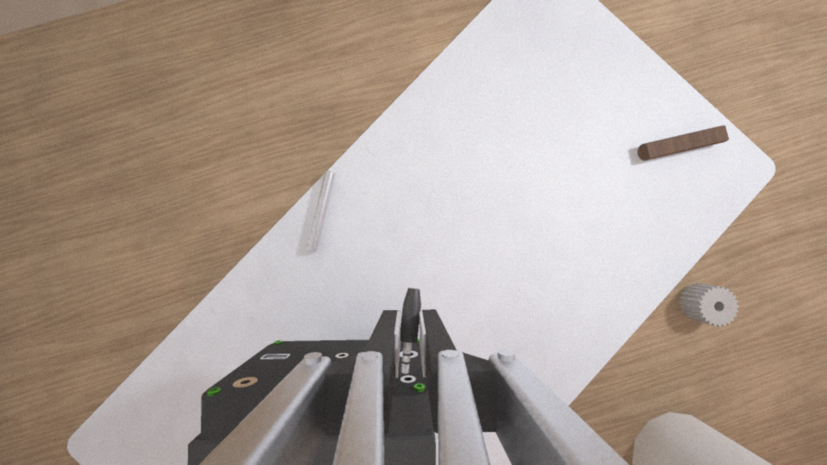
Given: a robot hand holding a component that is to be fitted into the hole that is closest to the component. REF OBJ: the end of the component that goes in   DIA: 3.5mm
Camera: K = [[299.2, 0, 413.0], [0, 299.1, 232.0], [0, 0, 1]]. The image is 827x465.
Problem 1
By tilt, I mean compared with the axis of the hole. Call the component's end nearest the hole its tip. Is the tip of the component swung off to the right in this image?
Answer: No.

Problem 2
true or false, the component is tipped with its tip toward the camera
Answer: true

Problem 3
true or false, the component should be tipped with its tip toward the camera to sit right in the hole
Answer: false

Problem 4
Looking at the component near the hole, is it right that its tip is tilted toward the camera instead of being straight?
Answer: Yes

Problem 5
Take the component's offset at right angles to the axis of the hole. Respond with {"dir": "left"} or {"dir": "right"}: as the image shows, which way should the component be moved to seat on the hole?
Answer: {"dir": "right"}

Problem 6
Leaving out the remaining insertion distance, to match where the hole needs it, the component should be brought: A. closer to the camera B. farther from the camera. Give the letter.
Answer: B

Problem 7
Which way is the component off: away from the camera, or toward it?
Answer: toward
